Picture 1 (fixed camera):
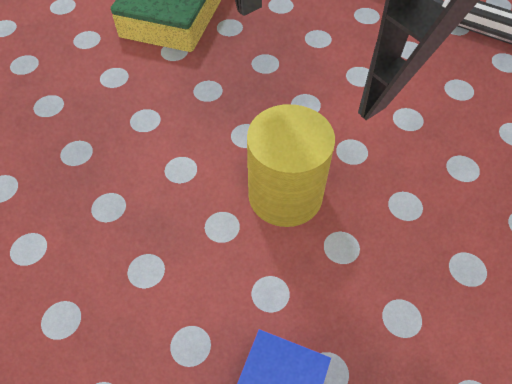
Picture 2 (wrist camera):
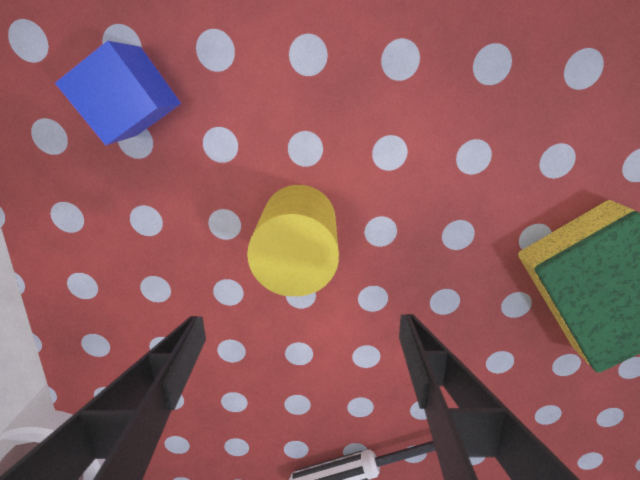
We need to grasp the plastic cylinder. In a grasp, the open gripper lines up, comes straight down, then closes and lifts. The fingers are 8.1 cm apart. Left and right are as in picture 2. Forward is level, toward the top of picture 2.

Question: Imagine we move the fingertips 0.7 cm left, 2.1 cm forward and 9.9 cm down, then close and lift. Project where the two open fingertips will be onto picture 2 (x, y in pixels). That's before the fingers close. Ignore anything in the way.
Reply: [234, 207] and [361, 205]

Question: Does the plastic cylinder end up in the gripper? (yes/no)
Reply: yes

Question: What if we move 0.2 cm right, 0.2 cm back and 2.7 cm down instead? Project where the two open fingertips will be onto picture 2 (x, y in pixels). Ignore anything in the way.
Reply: [224, 297] and [392, 295]

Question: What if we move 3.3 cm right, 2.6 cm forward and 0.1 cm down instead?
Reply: [281, 270] and [488, 268]

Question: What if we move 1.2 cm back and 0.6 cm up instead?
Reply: [203, 360] and [400, 358]

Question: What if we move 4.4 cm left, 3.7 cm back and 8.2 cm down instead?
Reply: [180, 299] and [304, 298]
